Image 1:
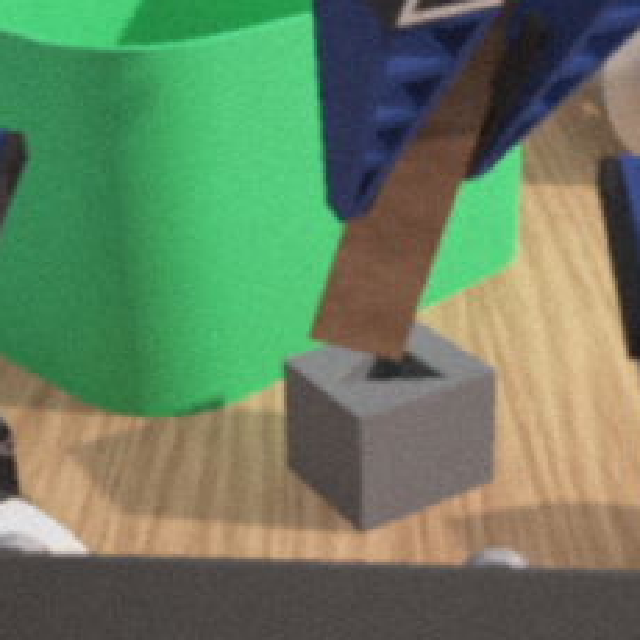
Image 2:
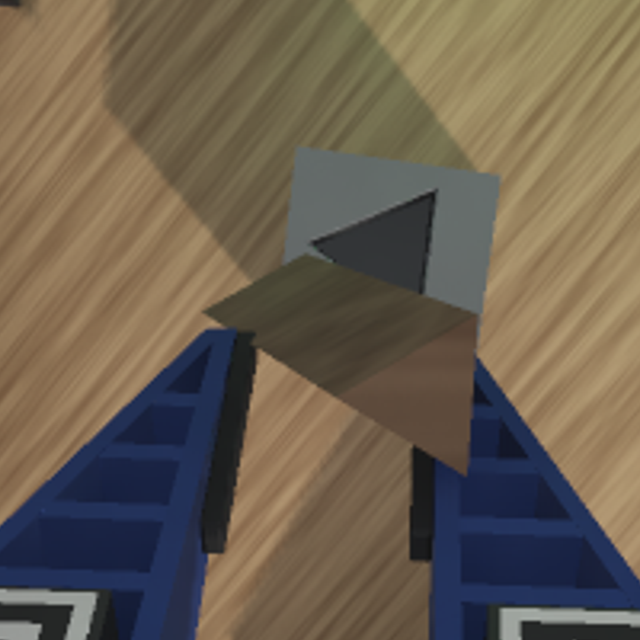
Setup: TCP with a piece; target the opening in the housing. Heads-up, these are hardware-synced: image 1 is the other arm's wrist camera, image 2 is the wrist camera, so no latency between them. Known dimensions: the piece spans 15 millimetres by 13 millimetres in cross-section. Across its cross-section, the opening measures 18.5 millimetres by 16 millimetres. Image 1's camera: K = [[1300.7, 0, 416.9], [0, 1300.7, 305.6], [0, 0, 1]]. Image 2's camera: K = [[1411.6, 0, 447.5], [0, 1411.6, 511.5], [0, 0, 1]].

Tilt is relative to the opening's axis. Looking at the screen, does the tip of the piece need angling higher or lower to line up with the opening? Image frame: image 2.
Lower
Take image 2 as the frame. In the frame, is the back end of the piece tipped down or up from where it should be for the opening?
down
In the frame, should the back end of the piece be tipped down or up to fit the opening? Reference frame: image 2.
up
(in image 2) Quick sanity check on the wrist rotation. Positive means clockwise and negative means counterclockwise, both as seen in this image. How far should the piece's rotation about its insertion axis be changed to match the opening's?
5°
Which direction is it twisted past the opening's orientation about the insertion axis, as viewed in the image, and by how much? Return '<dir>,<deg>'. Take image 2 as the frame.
counterclockwise,5
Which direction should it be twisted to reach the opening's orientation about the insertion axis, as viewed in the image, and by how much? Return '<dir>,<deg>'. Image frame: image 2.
clockwise,5
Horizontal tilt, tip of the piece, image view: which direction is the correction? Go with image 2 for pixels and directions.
Right
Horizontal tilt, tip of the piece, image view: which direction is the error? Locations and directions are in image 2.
Left
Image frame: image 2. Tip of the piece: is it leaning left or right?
Left.
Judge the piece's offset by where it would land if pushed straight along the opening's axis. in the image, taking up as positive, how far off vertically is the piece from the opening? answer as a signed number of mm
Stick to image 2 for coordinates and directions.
-8 mm
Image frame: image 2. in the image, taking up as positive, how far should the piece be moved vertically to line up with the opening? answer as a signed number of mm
+8 mm
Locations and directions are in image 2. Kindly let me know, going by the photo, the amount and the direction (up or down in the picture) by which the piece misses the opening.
Down, 8 mm
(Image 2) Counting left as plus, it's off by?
15 mm
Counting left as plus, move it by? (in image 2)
-15 mm
